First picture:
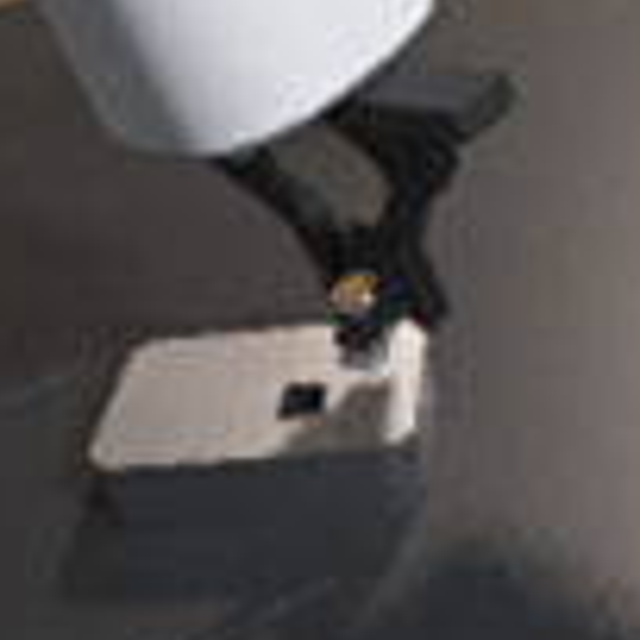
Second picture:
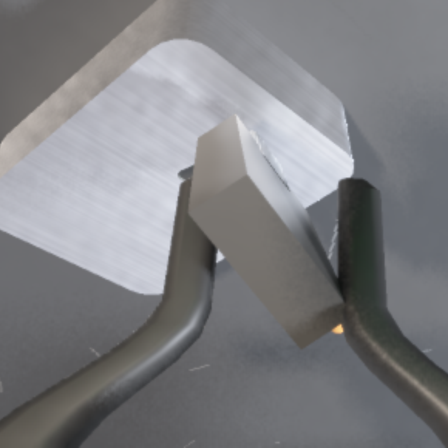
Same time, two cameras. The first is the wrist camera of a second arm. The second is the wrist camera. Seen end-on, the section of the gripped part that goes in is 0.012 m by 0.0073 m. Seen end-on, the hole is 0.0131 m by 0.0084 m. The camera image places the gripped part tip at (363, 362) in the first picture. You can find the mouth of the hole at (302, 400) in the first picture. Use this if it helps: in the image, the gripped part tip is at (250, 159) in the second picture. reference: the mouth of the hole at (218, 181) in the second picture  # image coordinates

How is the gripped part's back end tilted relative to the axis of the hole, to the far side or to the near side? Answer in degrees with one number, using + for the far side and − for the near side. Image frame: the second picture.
-21

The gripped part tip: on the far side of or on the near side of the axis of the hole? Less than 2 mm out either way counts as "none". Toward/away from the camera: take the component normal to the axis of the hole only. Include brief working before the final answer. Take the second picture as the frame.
The second picture: tip at (250, 159), hole at (218, 181)
The first picture: tip at (363, 362), hole at (302, 400)
Let g be the gap along the axis, d the offset away from the second picture's camera, and s the offset to the right in the second picture
s ≈ 5.4 mm
In the second picture it looks -3.6 mm out along the axis: 0.76 g + 0.65 d - 0.02 s = -3.6
In the first picture it looks 4.5 mm out along the axis: 0.86 g - 0.25 d - 0.44 s = 4.5
Solving: g = 4.8 mm, d = -11.0 mm
So: Near side

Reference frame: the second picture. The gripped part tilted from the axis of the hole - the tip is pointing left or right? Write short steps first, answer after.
Tip at (250, 159)
20 mm back along its center line: (266, 225)
If it were straight, that would be at (250, 265)
The difference has a component of 13.4 px right
At about 7.25 px/mm, that's 13.4 / 7.25 = 1.8 mm
Its back end leans asin(1.8 / 20) = 5° that way, so its tip points left
So: Left

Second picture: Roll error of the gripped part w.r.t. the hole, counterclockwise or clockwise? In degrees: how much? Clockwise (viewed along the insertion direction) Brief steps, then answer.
Across its tip, its midline runs from (232, 171) to (267, 148)
Matched to the hole, that would run from (235, 174) to (265, 145)
So it's rolled about 13° clockwise
So: 13° clockwise

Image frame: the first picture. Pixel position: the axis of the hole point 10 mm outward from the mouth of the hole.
(292, 353)

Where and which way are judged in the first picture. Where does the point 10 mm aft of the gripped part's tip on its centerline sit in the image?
(373, 311)

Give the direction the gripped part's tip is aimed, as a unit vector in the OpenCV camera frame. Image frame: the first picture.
[-0.23, 0.95, 0.20]

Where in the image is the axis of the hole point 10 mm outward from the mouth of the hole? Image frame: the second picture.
(216, 226)

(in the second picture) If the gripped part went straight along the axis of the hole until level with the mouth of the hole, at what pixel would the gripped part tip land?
(250, 138)

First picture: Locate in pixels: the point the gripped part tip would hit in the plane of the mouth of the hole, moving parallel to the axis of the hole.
(367, 384)
